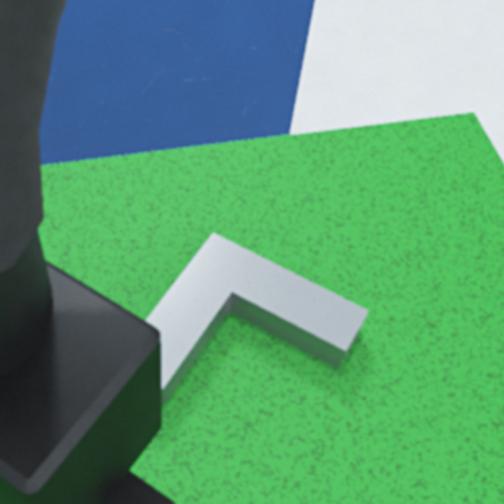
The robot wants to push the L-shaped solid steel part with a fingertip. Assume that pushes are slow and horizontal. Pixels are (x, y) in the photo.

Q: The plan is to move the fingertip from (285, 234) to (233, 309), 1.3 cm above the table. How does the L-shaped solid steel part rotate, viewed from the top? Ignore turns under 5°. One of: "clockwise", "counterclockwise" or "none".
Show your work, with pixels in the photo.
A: In the photo, it goes mostly down.
The center of mass is at (231, 315).
The push's line passes through the center of mass.
Pushing down, through the center of mass, slides it with almost no turn.
Answer: none
